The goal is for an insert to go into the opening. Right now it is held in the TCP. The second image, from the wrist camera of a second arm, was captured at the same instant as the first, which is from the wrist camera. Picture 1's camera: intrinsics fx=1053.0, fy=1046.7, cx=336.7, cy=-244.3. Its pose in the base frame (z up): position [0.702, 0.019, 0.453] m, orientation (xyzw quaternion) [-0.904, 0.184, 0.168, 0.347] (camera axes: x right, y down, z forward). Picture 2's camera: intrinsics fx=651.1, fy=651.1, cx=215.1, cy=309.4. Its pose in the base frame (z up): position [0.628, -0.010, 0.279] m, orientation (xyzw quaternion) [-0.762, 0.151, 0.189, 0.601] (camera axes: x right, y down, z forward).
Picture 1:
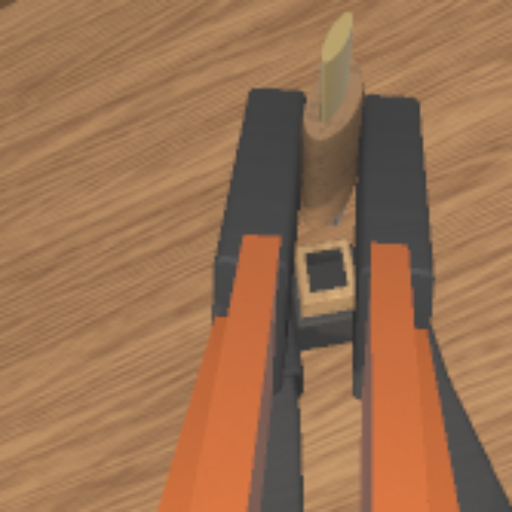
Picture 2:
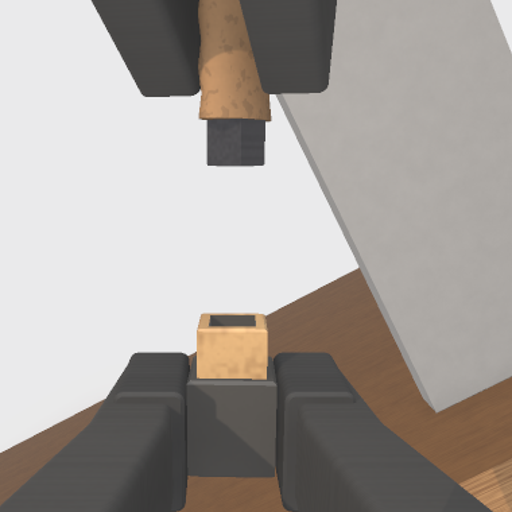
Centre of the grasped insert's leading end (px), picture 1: (328, 203)
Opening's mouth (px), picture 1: (326, 269)
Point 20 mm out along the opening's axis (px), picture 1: (328, 229)
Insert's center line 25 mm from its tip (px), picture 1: (331, 140)
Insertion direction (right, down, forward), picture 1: [-0.03, 0.71, 0.70]
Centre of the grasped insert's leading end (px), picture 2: (235, 165)
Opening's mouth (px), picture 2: (232, 320)
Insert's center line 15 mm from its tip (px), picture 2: (236, 63)
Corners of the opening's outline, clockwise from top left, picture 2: (210, 315), (255, 315), (256, 326), (208, 326)
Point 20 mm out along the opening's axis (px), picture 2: (233, 193)
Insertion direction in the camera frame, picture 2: [0.00, 0.97, 0.23]
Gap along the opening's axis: 24.1 mm
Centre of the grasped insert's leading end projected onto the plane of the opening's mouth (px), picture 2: (234, 316)
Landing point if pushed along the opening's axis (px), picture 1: (325, 253)

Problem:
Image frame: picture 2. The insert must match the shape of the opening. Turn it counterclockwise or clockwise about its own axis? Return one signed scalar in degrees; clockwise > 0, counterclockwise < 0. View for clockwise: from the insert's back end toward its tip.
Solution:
-35

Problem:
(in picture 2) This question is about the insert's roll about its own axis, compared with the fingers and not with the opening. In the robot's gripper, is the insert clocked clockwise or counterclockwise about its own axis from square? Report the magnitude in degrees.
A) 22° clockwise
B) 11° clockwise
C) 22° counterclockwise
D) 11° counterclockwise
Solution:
A

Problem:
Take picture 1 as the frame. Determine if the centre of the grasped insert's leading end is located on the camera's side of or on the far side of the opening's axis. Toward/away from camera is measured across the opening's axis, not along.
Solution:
Far side

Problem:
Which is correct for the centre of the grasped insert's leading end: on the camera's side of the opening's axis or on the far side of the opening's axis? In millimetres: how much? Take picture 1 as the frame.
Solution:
3.0 mm to the far side
